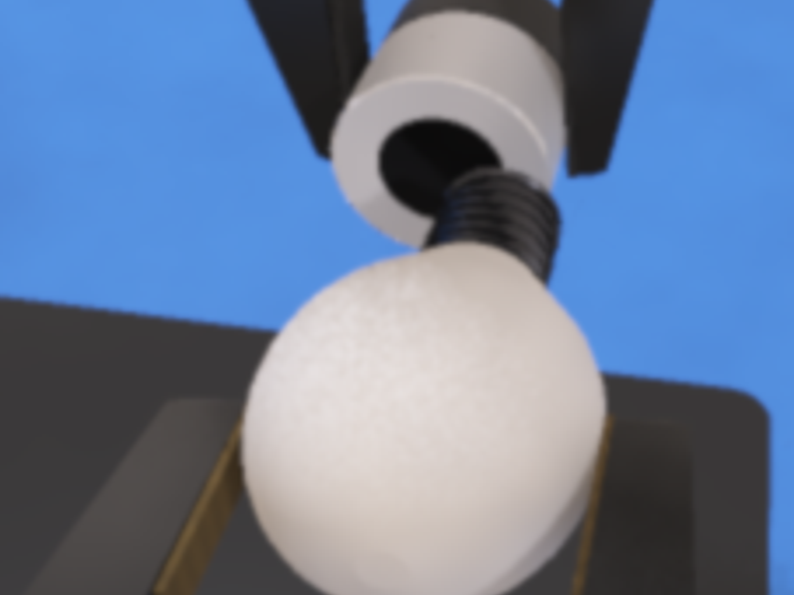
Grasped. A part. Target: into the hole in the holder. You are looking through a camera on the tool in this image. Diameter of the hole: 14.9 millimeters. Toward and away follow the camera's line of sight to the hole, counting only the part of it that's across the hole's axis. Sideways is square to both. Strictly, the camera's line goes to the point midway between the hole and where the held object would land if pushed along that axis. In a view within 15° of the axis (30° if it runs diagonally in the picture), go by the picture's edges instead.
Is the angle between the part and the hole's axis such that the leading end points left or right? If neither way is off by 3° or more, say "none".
none
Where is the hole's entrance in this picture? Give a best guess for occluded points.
(441, 170)
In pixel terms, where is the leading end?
(502, 216)
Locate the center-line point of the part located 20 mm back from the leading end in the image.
(461, 337)
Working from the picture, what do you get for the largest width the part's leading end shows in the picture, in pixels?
122
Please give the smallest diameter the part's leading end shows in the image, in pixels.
95
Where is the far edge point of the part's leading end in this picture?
(485, 259)
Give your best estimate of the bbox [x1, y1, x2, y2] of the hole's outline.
[377, 117, 505, 221]
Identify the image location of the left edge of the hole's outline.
(378, 149)
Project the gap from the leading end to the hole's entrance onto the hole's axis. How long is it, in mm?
8.2 mm
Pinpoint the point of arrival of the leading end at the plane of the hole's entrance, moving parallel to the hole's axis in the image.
(516, 173)
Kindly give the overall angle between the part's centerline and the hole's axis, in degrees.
0.7
